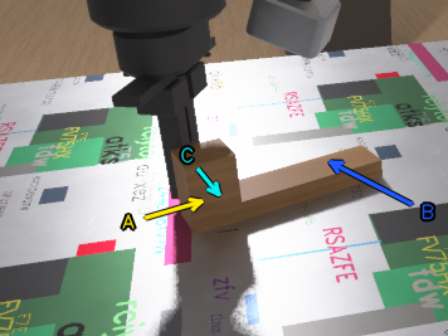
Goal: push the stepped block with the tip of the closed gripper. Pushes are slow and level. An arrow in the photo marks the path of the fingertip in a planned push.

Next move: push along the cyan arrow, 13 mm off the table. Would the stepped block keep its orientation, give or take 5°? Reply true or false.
false
